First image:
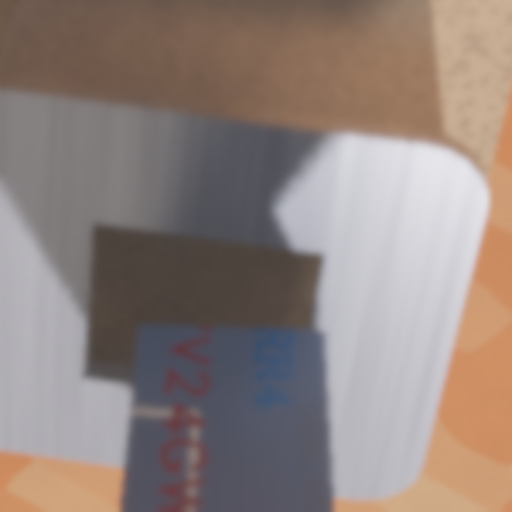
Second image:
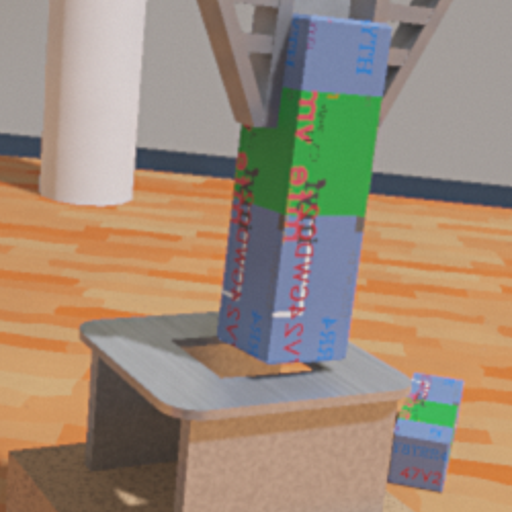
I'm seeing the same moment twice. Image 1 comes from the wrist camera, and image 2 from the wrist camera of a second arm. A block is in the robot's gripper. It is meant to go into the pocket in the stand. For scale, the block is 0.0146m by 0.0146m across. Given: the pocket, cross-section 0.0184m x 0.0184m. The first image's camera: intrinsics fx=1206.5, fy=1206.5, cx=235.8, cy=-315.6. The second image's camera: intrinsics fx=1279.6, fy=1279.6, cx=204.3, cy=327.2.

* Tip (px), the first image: (230, 387)
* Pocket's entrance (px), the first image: (198, 318)
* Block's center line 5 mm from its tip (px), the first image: (228, 446)
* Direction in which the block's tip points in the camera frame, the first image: [0.02, -0.37, 0.93]
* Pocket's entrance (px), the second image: (246, 353)
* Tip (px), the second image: (279, 350)
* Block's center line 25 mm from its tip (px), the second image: (300, 191)
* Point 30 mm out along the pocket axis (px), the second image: (264, 167)
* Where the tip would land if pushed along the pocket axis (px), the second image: (278, 362)
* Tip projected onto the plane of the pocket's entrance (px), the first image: (232, 364)

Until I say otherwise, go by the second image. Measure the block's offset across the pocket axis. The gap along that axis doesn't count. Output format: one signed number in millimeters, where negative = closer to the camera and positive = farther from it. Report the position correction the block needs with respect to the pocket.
2.5

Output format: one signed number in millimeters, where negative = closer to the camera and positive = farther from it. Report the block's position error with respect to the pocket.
-2.5

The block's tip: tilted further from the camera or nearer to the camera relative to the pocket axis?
Nearer

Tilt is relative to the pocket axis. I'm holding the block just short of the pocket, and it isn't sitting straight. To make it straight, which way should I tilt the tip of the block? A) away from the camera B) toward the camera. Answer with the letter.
A

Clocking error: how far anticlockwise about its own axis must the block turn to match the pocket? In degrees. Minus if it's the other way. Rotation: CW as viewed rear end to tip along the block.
-4

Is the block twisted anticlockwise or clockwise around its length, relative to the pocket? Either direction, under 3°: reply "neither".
Anticlockwise

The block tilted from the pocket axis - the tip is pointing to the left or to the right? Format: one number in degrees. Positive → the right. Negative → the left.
-1

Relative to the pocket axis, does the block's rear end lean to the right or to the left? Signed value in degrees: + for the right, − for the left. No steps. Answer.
1

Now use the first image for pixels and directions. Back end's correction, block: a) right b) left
b

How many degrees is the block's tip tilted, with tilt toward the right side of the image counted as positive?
-3°
